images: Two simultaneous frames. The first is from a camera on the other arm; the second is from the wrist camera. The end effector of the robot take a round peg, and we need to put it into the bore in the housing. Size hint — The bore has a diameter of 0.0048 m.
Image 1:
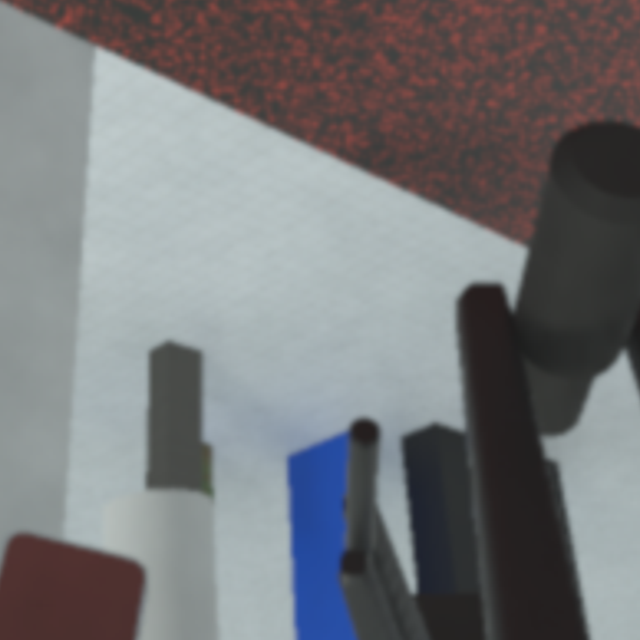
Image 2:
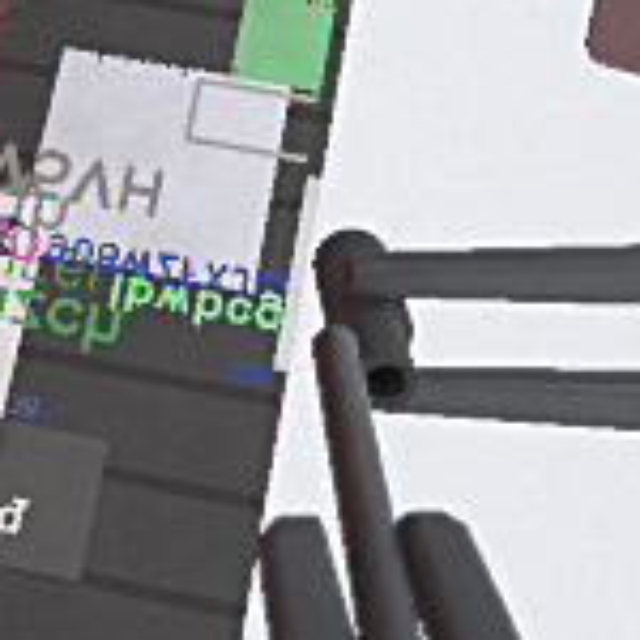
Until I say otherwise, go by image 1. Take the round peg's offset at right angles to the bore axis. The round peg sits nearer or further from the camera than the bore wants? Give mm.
Further, 6.7 mm.
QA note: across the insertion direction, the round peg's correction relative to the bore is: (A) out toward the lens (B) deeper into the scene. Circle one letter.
A
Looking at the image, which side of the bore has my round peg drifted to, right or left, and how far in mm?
Left, 20.1 mm
